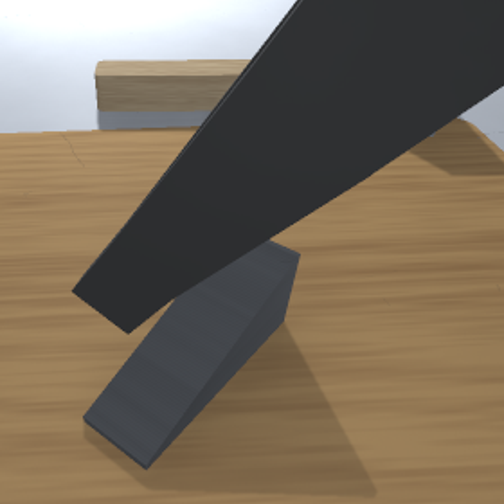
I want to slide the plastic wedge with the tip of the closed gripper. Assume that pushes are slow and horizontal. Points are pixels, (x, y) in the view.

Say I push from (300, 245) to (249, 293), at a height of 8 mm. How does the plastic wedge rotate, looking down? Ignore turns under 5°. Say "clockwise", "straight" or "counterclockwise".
straight
